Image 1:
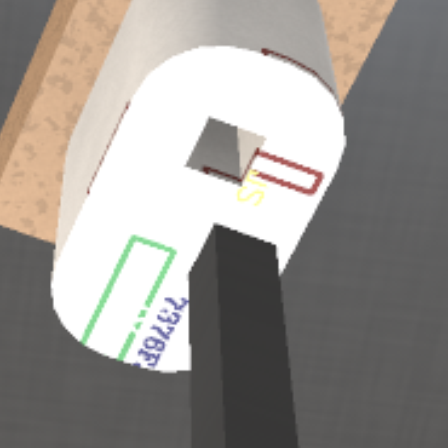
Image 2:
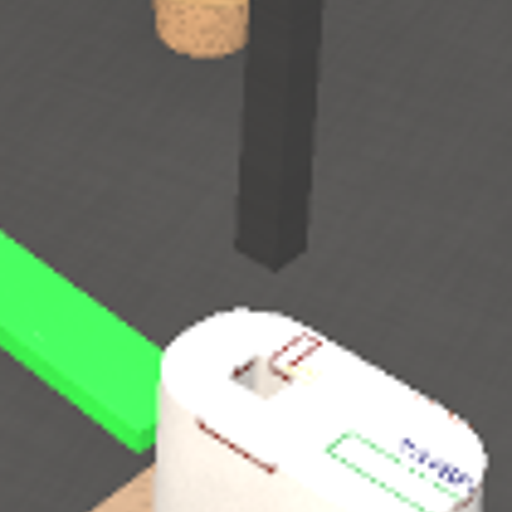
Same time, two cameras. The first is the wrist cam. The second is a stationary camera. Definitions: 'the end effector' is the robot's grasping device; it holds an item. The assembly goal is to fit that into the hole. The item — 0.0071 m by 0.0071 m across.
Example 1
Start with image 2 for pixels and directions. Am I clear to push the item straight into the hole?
Yes. It's lined up and straight, so slide it straight in.
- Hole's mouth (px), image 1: [225, 152]
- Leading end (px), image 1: [231, 257]
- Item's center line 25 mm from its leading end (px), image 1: [242, 417]
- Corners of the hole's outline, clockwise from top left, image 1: [208, 116], [267, 137], [241, 186], [184, 166]
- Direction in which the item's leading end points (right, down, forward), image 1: [0.02, -0.41, 0.91]
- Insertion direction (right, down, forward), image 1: [0.02, -0.41, 0.91]
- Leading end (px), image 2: [270, 252]
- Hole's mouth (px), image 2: [262, 376]
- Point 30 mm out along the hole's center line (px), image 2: [274, 199]
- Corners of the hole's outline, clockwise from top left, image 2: [224, 376], [257, 352], [299, 377], [266, 402]
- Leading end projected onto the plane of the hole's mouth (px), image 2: [261, 377]
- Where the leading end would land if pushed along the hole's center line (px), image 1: [225, 152]
